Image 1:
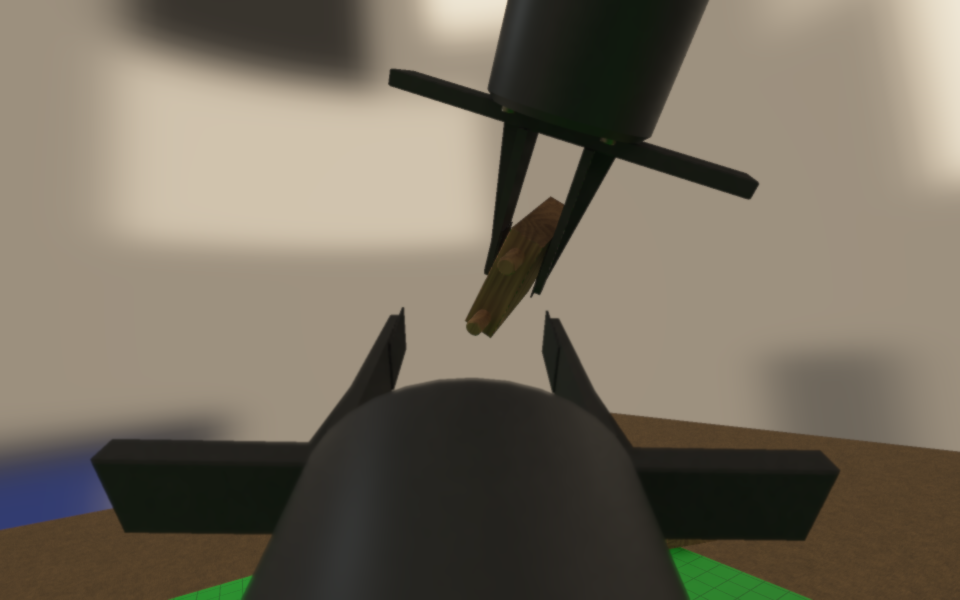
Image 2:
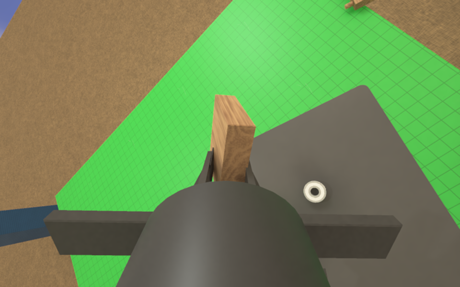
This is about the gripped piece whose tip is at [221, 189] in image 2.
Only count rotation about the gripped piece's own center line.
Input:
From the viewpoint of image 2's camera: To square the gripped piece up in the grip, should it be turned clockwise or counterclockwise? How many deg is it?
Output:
11° clockwise

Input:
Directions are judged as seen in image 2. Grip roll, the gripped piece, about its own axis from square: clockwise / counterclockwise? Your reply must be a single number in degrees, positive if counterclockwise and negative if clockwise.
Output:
+11

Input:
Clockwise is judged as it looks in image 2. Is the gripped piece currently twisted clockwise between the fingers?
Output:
no
